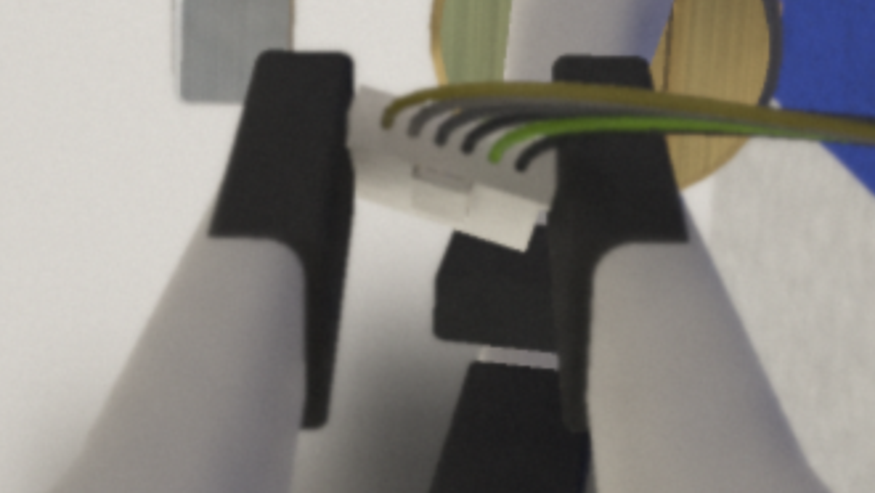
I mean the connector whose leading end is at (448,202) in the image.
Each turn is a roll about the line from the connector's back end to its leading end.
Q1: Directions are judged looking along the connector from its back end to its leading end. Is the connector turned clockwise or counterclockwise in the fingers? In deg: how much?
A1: clockwise, 17°
